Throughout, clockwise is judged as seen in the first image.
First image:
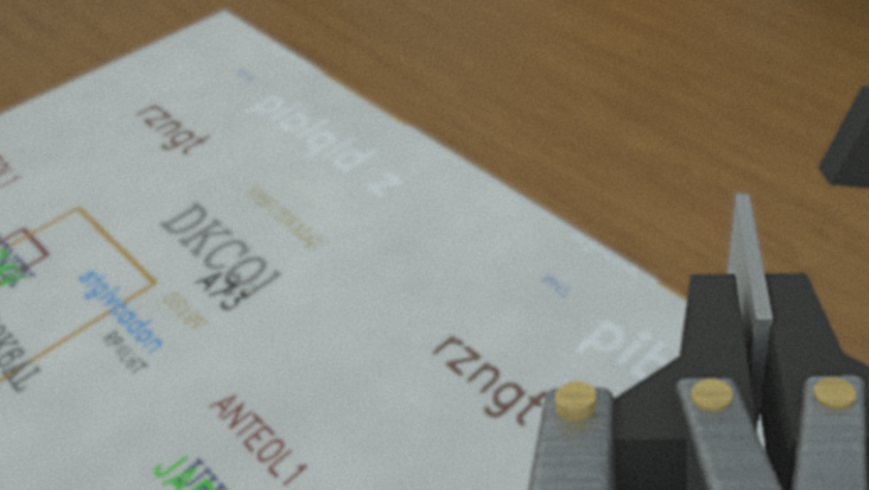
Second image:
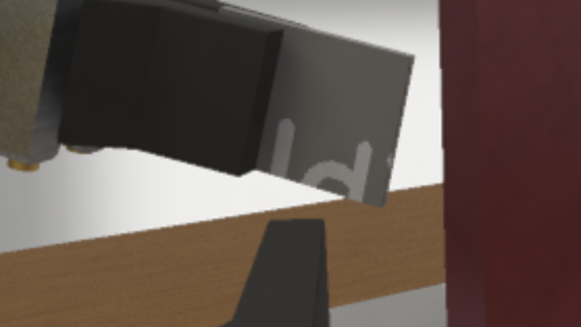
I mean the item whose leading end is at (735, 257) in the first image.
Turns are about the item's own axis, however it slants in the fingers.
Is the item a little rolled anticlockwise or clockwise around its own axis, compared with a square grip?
clockwise
